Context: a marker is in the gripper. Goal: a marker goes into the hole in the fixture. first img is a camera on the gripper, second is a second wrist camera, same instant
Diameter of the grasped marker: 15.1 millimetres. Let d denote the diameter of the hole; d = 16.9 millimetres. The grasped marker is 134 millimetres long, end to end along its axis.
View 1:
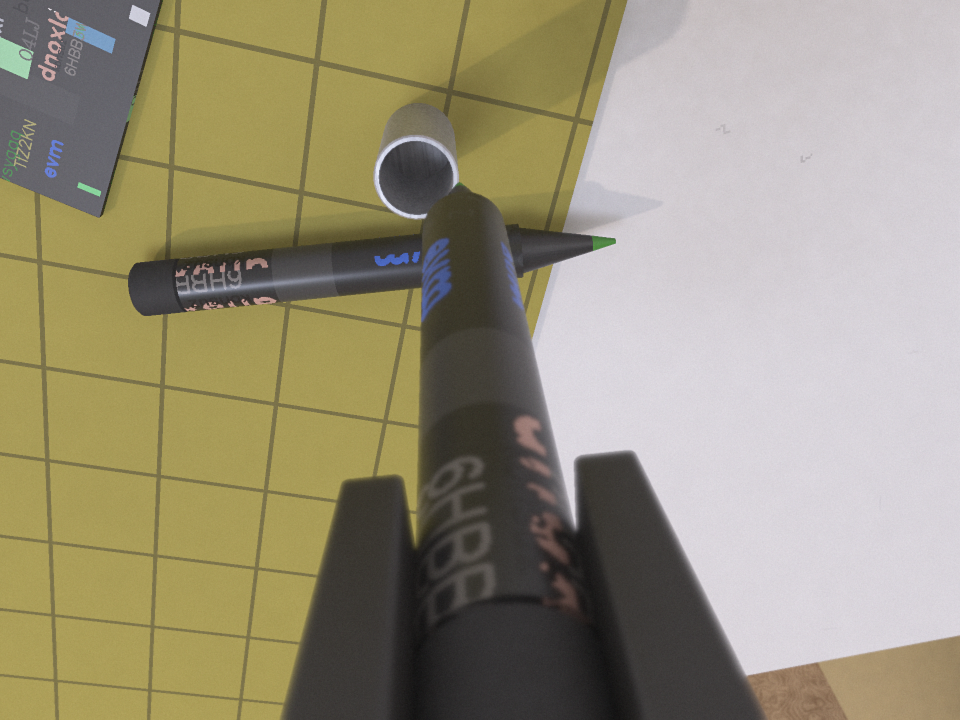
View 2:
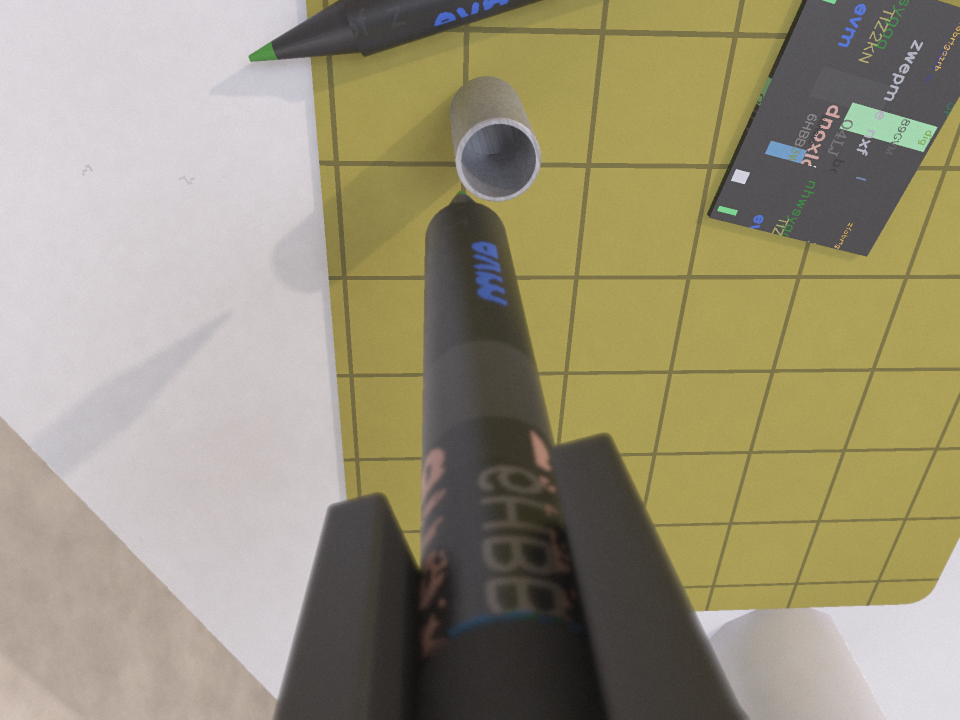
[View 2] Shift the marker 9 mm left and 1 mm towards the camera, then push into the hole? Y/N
No. That move goes the wrong way. Swing the marker's rear end 2° away from the camera, pivoting on its leading end. Move the marker 9 mm right and 1 mm towards the camera. Then guide it straight in.
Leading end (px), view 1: [459, 185]
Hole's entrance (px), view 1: [416, 178]
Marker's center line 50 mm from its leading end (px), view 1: [469, 284]
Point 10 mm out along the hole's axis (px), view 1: [415, 191]
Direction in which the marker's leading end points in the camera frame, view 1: [-0.06, -0.50, 0.86]
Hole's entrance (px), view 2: [498, 161]
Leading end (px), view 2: [461, 193]
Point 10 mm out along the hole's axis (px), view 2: [502, 176]
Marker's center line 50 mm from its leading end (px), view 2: [471, 295]
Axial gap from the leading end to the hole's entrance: 11 mm
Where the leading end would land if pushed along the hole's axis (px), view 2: [458, 175]
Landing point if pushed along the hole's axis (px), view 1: [457, 172]
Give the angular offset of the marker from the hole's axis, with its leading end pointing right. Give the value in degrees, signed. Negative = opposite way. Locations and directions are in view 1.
0
